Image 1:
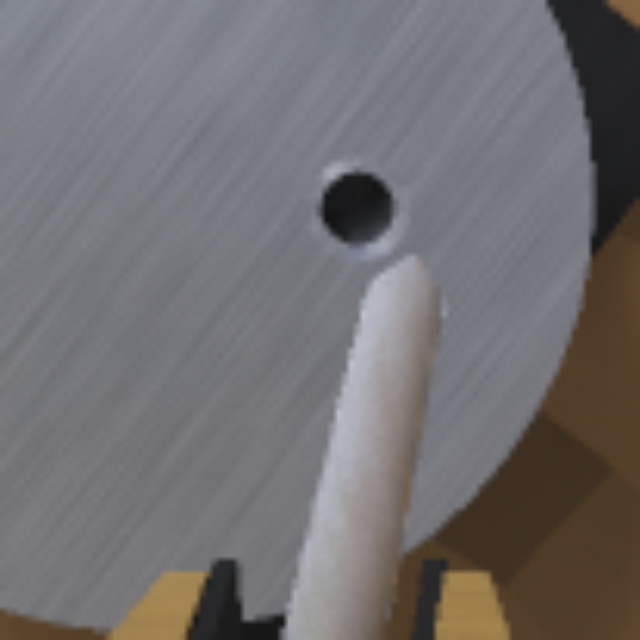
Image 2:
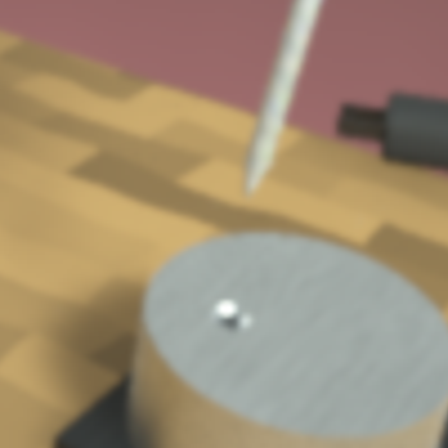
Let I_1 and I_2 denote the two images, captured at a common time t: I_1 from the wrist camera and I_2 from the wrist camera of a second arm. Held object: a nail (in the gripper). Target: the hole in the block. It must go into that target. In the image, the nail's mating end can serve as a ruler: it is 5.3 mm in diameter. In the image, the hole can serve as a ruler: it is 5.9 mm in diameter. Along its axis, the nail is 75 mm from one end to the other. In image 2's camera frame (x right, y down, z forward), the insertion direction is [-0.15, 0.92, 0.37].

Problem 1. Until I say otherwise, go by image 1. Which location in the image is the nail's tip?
(413, 259)
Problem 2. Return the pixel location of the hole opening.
(358, 210)
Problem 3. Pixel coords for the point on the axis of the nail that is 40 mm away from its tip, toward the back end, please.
(356, 535)
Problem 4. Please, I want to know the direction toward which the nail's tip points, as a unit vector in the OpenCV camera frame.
[-0.01, -0.43, 0.90]
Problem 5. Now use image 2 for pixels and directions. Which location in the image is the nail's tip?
(246, 196)
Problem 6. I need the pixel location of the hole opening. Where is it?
(230, 316)
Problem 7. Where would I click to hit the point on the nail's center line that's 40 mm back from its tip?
(302, 16)
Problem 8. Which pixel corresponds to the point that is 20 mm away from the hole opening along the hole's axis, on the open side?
(245, 240)
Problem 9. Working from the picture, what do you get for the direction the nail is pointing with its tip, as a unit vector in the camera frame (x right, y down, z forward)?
[-0.29, 0.95, 0.09]
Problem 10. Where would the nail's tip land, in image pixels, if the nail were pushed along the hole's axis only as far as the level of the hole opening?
(223, 315)
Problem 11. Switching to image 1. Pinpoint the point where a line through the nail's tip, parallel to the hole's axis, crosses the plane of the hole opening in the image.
(378, 211)
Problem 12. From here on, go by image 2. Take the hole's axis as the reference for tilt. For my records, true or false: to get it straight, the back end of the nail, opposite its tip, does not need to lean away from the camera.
True
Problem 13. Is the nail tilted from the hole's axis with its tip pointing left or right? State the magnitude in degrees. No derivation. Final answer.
left, 6 degrees
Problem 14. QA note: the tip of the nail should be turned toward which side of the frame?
Right
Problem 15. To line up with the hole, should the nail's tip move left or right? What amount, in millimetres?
right, 1.6 mm
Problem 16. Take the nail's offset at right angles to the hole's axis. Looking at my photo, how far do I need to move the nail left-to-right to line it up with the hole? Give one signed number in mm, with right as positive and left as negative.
+1.6 mm
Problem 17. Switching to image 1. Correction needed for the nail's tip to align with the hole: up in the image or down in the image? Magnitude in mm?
up, 0.2 mm
